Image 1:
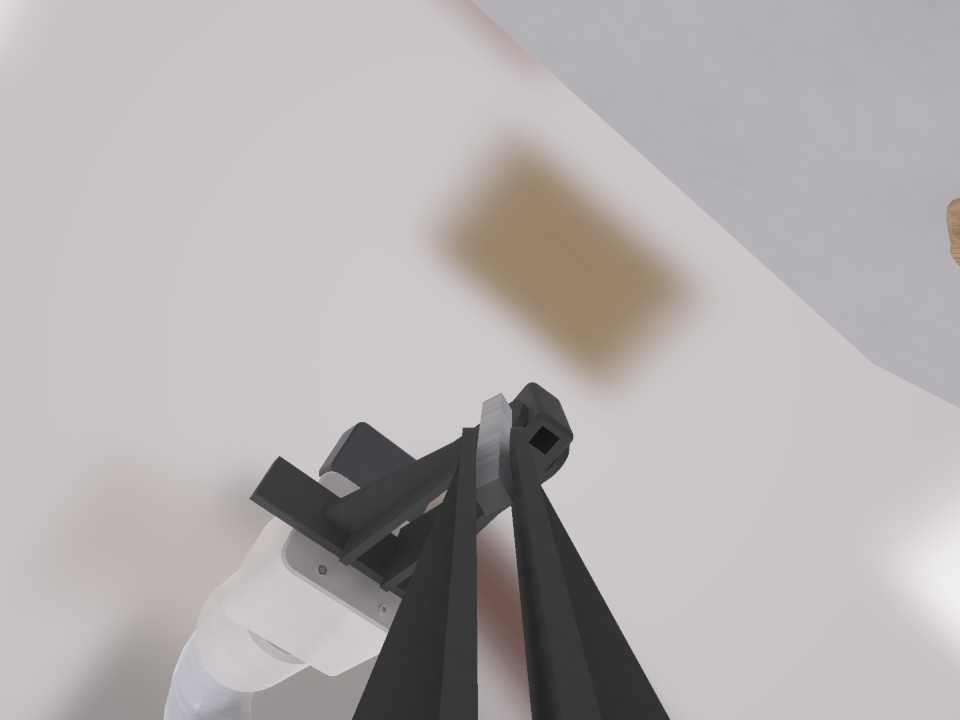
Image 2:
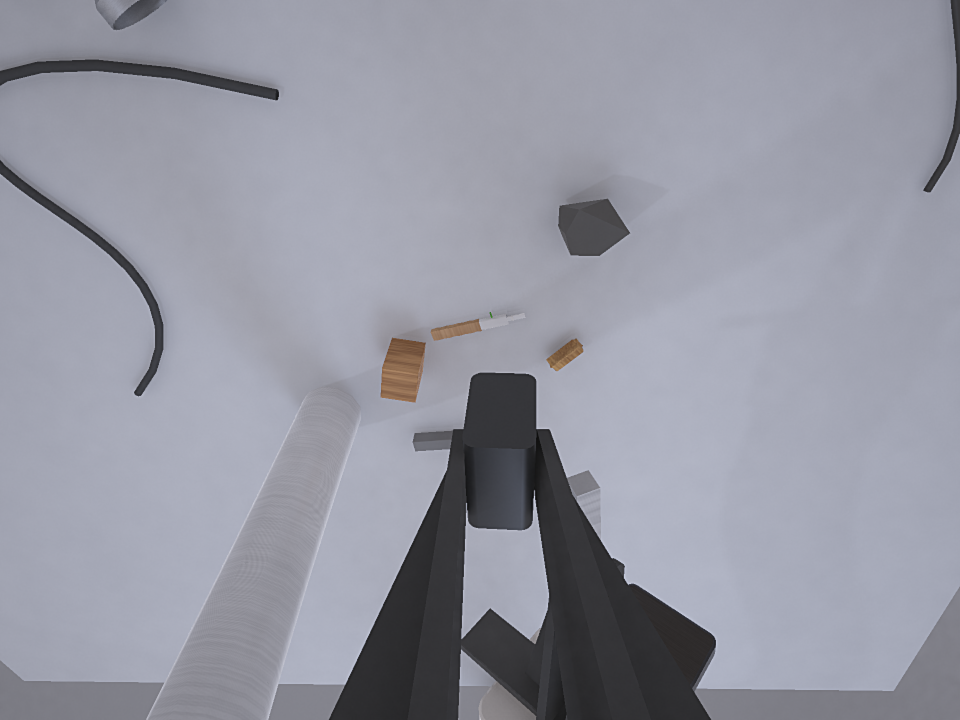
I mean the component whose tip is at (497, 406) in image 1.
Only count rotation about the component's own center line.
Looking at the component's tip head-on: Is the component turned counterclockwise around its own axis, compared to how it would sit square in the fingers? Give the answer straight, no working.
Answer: no
